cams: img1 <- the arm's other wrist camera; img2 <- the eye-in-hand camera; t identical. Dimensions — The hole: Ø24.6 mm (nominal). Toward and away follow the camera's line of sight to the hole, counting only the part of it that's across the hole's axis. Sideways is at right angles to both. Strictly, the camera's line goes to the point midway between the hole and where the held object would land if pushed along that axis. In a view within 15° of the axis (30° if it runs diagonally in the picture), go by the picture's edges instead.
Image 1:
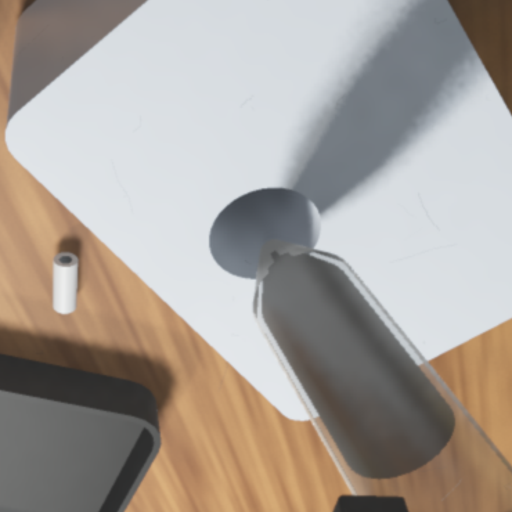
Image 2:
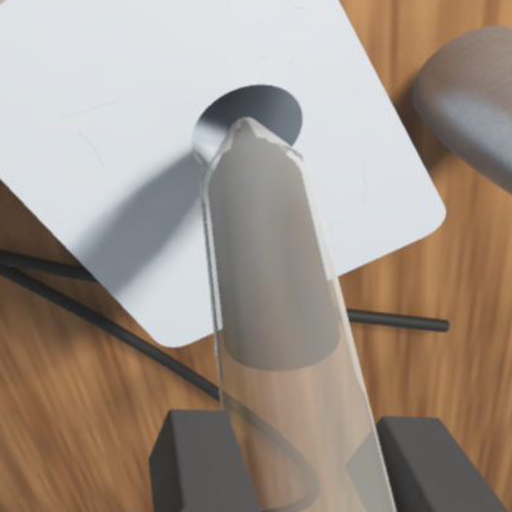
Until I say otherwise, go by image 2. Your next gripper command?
Tilt the held sample tube's rear end 9.5 deg to the right, pivoting on its leading end. Move the held sample tube 3.1 mm further from the camera. Then push it straight in.
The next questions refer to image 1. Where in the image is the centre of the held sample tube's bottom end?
(271, 250)
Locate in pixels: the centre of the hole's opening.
(264, 235)
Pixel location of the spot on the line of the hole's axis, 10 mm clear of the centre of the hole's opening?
(273, 262)
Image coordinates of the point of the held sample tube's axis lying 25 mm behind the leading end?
(314, 313)
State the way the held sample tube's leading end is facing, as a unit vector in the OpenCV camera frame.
[-0.14, -0.59, 0.79]
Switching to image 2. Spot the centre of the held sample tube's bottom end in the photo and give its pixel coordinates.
(244, 126)
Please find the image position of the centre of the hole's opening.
(246, 132)
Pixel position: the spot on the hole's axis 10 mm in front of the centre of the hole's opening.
(258, 156)
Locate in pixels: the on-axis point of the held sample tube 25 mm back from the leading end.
(256, 200)
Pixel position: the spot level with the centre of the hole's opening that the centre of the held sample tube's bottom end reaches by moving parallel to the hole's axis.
(242, 122)
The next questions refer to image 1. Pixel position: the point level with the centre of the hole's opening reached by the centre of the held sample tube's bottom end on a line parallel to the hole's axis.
(270, 244)
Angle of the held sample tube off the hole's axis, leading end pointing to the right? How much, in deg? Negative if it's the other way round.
-9.2
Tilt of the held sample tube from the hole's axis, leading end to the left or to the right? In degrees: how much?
9.2 deg left
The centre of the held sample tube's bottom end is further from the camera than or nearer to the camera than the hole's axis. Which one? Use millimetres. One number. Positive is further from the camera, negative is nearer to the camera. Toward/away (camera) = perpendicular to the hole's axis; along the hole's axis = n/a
3.0
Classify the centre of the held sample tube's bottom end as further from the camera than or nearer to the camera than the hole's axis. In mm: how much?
3.0 mm further
